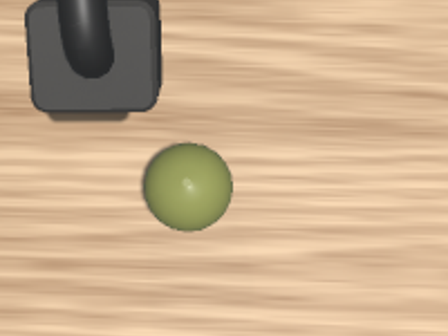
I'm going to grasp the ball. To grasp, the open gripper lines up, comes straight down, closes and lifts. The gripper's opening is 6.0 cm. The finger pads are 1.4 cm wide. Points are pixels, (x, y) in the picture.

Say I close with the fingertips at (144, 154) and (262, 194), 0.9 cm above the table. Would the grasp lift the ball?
Yes.
